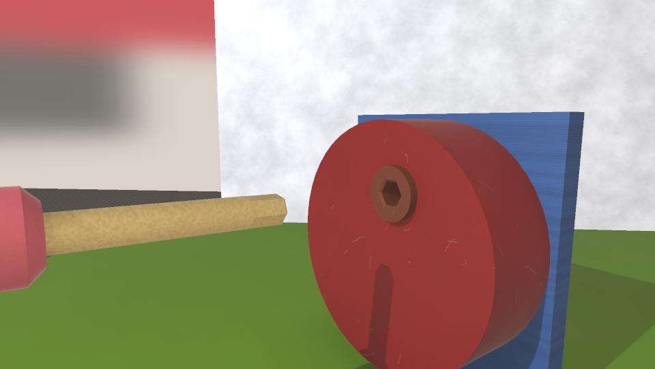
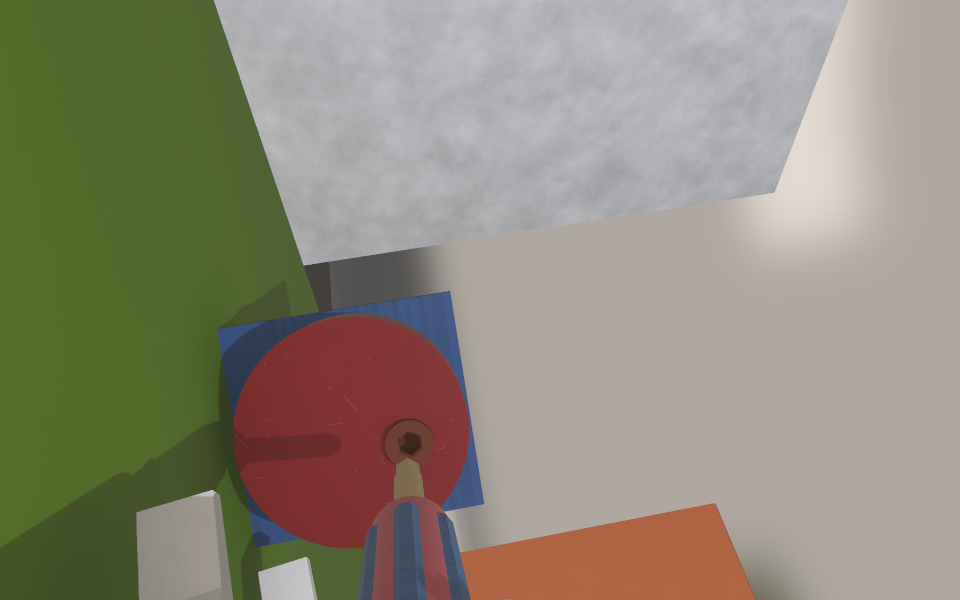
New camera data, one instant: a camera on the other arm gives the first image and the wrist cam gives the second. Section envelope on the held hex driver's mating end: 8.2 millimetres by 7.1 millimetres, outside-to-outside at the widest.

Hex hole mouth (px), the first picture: [389, 194]
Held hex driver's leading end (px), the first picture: [280, 208]
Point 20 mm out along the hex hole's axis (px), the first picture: [339, 201]
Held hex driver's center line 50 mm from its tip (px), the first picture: [57, 233]
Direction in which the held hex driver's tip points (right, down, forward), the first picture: [0.80, -0.07, 0.60]
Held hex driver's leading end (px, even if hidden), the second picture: [407, 470]
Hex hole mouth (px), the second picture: [409, 444]
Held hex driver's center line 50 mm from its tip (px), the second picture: [410, 528]
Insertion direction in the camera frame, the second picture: [-0.10, -0.04, 0.99]
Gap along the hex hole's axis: 38.5 mm
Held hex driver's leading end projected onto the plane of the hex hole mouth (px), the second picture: [408, 441]
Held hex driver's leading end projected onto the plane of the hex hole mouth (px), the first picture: [386, 194]
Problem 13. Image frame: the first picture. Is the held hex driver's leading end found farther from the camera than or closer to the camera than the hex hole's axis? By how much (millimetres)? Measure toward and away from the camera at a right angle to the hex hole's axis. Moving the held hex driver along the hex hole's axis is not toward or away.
Farther, 1.3 mm
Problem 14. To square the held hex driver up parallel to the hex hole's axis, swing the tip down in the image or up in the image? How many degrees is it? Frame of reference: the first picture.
Up, 1 deg
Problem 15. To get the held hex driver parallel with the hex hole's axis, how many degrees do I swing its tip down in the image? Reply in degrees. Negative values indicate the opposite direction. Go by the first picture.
-1
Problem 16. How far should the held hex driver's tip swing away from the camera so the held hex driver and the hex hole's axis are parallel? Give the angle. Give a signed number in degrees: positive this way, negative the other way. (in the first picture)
0
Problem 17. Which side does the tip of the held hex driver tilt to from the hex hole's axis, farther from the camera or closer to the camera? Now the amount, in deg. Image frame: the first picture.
0 deg
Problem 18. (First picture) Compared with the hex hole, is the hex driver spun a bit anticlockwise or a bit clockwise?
clockwise
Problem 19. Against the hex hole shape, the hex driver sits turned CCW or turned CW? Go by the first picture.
CW
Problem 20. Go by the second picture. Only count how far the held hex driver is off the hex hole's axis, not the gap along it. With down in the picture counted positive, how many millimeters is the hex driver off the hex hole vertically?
-1.2 mm
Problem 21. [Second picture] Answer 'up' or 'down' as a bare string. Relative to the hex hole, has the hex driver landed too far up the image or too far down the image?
up
